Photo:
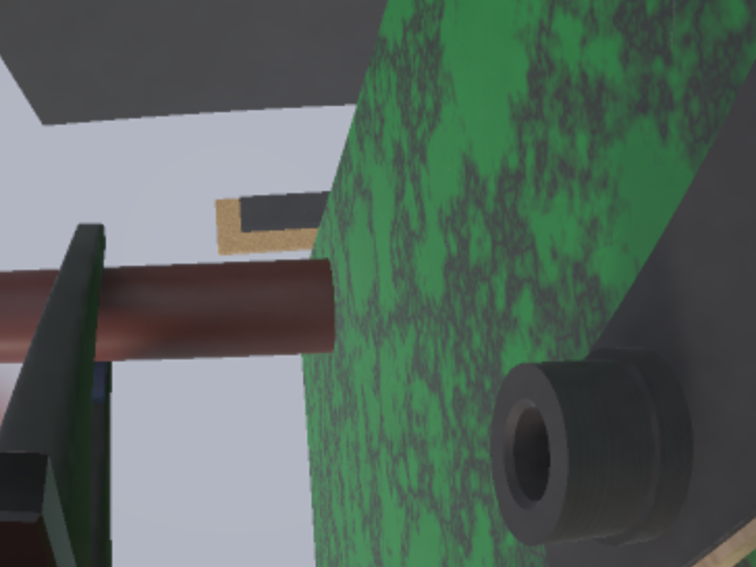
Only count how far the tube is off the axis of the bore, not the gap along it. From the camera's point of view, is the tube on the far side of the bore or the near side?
The far side

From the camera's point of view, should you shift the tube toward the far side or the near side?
The near side

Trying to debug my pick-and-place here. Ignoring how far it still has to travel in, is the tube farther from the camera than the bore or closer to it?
Farther

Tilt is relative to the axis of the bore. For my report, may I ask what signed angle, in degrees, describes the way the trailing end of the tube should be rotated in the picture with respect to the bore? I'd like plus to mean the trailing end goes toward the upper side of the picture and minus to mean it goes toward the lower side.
+2°

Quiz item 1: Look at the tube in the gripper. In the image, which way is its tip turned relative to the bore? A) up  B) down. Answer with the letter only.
A

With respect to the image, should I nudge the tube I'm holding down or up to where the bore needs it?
down

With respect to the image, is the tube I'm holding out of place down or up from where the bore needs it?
up

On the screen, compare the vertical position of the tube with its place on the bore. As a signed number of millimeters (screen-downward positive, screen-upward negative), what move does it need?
+27.4 mm

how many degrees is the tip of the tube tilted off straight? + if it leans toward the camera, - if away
+5°

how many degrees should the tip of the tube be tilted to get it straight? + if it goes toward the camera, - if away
-5°
